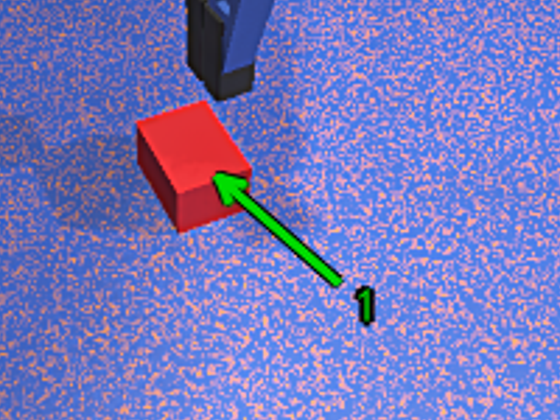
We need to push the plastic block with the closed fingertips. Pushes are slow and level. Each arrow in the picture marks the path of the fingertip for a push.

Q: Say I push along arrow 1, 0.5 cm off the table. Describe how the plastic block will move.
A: It slides, and turns counterclockwise by about 25° (seen from above).
